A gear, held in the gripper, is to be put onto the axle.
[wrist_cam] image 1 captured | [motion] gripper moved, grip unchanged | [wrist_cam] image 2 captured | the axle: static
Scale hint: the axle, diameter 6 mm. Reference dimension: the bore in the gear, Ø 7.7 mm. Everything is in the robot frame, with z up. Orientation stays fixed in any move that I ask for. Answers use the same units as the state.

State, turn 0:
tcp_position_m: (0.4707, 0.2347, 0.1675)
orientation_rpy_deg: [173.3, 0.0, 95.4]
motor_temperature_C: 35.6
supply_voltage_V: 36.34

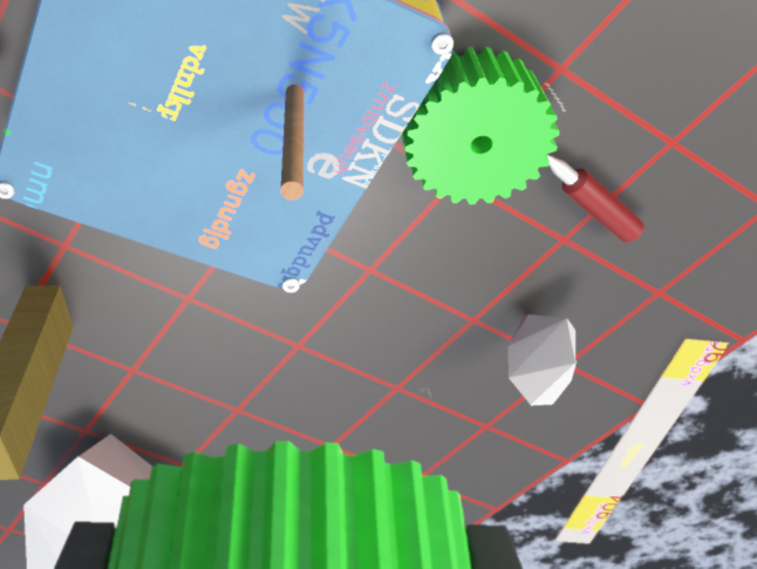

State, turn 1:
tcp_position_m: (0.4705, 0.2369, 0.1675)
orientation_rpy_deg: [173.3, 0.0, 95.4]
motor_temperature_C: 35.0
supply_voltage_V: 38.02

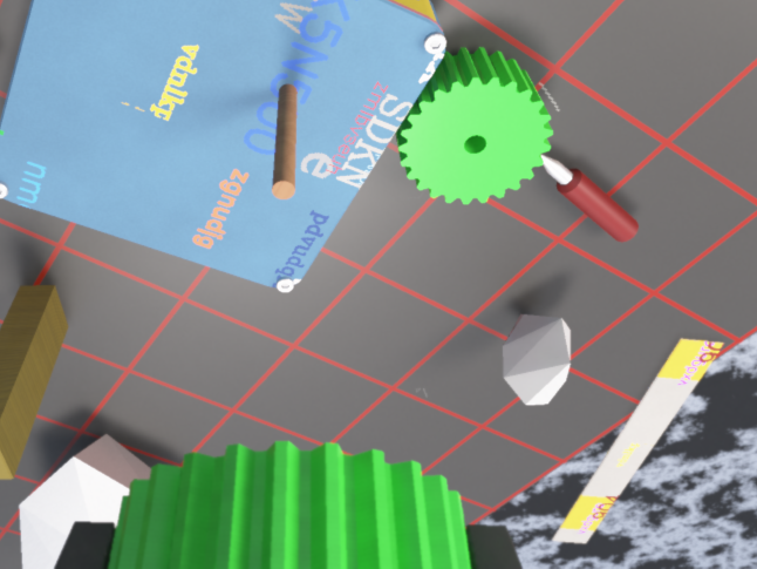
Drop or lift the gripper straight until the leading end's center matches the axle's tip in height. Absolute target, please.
(0.4705, 0.2369, 0.0796)
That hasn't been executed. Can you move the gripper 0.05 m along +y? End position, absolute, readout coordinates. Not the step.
(0.4705, 0.2869, 0.1675)
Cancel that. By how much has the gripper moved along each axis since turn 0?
(-0.0002, 0.0022, 0.0000)
